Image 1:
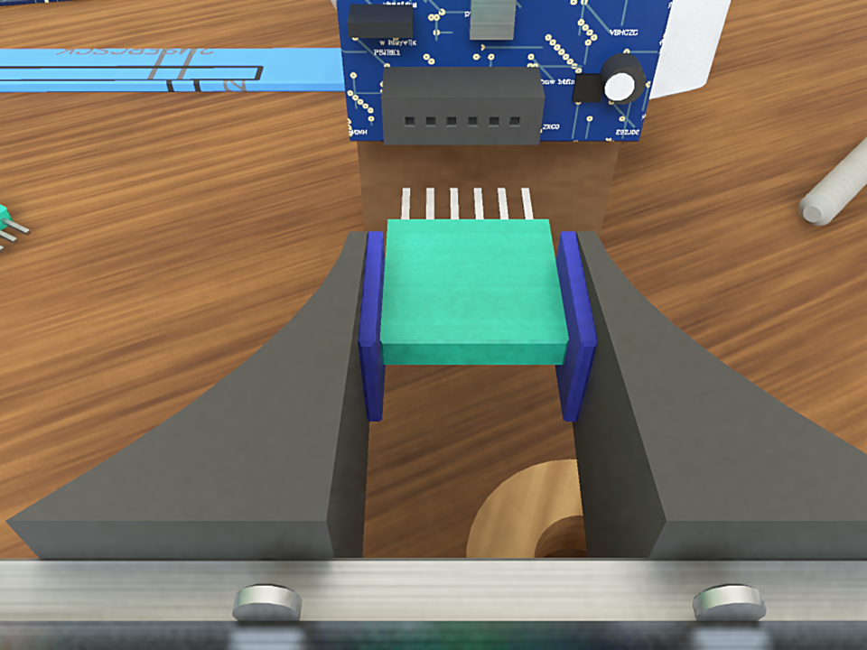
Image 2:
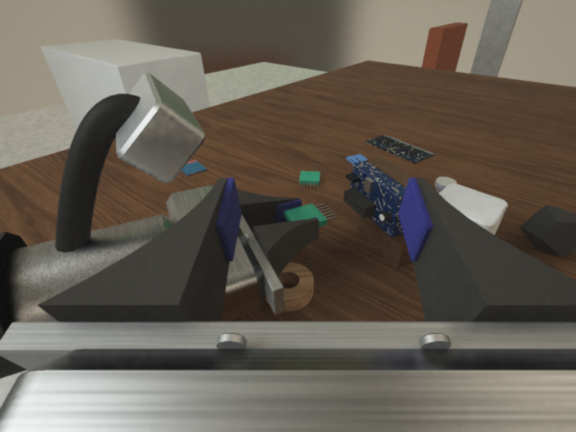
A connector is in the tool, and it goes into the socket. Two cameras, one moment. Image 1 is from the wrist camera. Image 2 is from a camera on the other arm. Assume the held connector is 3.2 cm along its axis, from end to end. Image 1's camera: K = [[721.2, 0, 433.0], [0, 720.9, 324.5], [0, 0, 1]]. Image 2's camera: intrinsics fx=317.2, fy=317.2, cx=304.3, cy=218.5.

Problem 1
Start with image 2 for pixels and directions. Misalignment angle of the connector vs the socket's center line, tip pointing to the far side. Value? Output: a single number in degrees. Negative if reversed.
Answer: 0
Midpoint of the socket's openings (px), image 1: (462, 121)
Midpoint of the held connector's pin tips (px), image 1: (465, 191)
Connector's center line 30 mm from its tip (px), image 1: (473, 343)
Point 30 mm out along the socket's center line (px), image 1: (468, 240)
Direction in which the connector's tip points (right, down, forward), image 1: [0.00, -0.74, 0.68]
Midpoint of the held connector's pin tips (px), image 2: (330, 210)
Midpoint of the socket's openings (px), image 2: (353, 204)
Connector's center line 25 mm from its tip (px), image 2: (299, 219)
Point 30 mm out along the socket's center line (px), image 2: (317, 214)
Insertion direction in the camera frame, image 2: [0.90, -0.26, 0.36]
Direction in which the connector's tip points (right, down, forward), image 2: [0.90, -0.26, 0.36]
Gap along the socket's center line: 18.9 mm
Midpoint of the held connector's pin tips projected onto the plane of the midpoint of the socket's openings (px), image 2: (353, 204)
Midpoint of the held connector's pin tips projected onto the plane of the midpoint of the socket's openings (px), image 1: (462, 121)
